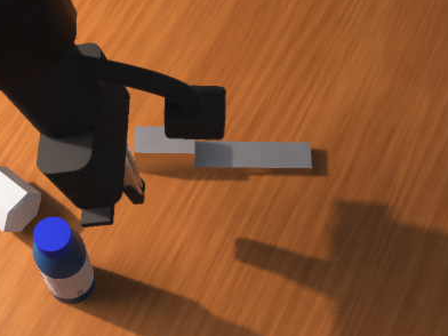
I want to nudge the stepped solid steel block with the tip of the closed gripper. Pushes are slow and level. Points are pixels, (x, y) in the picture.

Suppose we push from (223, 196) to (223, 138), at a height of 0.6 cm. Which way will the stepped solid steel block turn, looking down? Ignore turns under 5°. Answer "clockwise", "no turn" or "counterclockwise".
counterclockwise
